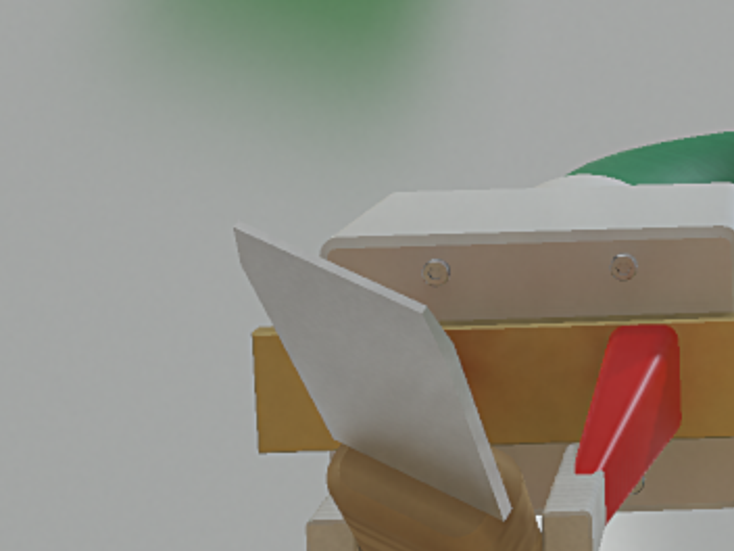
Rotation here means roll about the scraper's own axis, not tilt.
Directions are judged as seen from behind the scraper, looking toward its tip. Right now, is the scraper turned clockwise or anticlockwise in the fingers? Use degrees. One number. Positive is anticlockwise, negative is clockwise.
27.8

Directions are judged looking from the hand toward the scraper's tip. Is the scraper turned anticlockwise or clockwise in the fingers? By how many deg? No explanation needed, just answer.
27.8° anticlockwise

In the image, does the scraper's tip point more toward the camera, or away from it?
toward

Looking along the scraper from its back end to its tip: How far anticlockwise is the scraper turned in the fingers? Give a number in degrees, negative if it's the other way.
27.8

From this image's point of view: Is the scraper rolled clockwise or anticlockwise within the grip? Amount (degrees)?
27.8° clockwise
